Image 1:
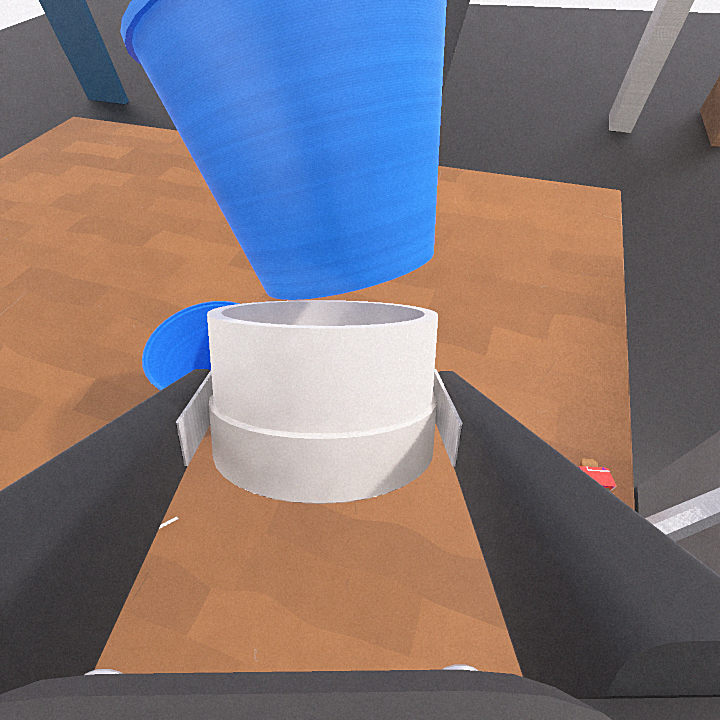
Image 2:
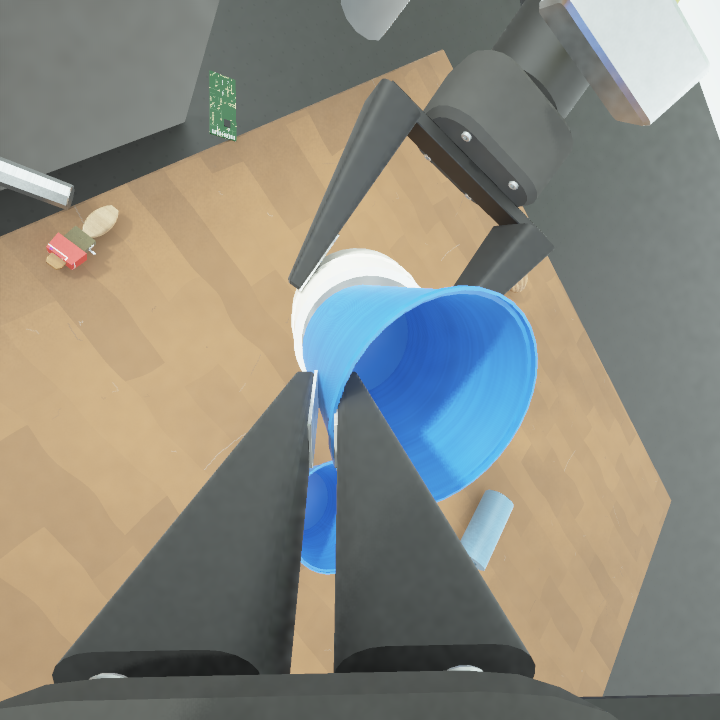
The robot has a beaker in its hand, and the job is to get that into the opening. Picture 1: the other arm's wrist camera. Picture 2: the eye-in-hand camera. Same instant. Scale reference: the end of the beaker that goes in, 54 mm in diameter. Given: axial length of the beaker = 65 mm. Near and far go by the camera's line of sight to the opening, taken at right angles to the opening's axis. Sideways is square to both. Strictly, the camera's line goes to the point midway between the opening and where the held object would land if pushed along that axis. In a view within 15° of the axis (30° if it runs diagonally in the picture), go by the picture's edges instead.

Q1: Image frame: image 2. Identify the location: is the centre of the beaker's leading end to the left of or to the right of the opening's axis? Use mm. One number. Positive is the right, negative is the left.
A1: -4.4
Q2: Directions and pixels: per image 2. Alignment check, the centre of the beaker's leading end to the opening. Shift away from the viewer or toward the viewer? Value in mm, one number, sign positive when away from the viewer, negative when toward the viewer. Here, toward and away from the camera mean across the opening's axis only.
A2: 6.1
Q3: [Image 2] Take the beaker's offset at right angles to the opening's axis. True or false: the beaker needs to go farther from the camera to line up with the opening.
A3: True
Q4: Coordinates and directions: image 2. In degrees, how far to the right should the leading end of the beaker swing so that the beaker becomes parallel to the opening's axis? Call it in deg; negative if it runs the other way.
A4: 17
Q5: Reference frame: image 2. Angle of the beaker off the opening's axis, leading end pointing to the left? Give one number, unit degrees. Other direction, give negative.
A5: 17
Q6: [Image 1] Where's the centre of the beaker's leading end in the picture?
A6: (348, 269)
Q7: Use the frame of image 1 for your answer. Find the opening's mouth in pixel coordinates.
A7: (324, 310)
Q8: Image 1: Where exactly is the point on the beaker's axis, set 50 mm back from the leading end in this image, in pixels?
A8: (306, 85)
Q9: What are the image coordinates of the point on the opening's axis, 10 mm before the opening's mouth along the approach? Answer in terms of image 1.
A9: (324, 279)
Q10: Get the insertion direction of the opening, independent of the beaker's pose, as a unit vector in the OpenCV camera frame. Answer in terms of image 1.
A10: [-0.01, 0.97, 0.25]
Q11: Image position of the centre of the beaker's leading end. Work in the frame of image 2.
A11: (358, 343)
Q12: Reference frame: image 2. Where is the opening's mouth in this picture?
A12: (367, 340)
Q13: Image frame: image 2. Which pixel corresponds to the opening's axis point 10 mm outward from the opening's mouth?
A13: (370, 348)
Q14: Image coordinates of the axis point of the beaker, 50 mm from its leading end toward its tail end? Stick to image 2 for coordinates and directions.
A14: (418, 389)
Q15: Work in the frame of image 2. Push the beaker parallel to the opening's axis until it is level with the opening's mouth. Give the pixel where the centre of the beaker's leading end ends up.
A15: (354, 333)
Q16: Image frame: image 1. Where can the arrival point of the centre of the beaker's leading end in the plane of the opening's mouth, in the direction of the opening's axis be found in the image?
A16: (347, 310)
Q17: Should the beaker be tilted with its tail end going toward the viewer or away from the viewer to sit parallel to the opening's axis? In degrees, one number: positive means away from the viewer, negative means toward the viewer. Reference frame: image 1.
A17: 11
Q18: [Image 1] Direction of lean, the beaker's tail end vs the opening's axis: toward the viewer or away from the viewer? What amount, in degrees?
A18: Toward, 11°
